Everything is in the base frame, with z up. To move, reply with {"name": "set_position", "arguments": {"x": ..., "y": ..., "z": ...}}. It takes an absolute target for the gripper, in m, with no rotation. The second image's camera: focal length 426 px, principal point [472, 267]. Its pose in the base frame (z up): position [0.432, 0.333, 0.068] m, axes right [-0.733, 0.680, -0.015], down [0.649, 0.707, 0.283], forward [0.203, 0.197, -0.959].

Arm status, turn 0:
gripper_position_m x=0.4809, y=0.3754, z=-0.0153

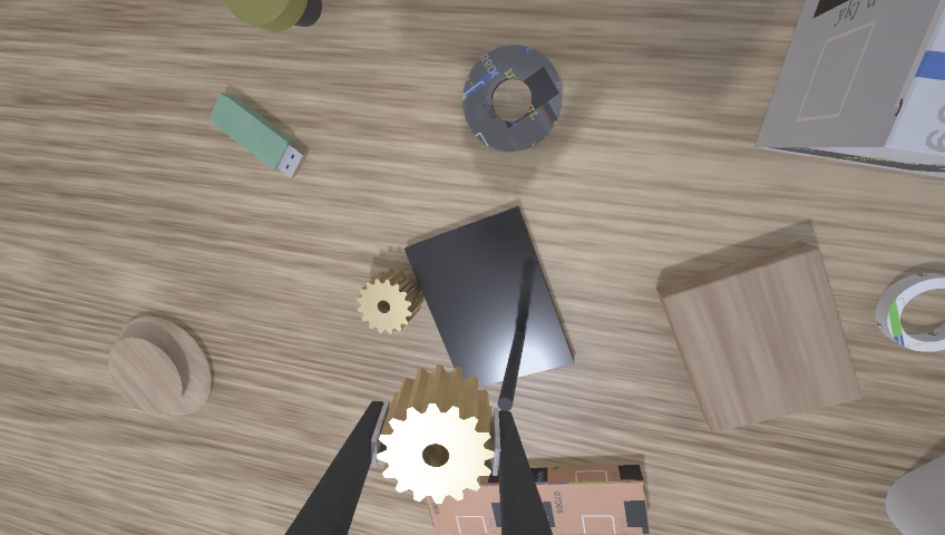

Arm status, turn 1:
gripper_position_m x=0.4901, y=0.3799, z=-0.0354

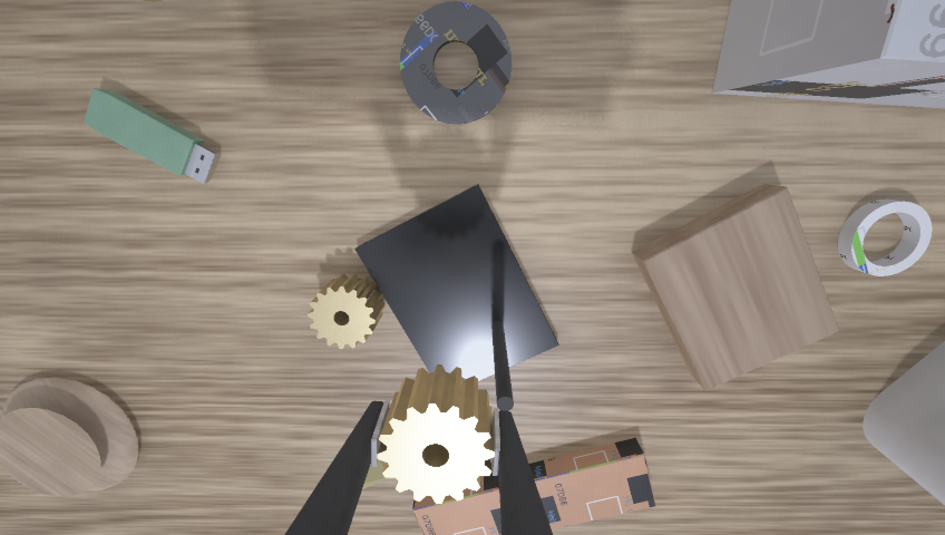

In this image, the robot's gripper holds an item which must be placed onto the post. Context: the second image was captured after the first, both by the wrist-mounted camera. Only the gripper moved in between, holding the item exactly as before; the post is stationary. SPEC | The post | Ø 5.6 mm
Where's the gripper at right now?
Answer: x=0.4901, y=0.3799, z=-0.0354
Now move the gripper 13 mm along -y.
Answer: {"name": "set_position", "arguments": {"x": 0.4901, "y": 0.3669, "z": -0.0354}}
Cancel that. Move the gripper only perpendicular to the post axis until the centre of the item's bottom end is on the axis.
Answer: {"name": "set_position", "arguments": {"x": 0.4809, "y": 0.3986, "z": -0.0354}}
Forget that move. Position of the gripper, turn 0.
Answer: x=0.4809, y=0.3754, z=-0.0153
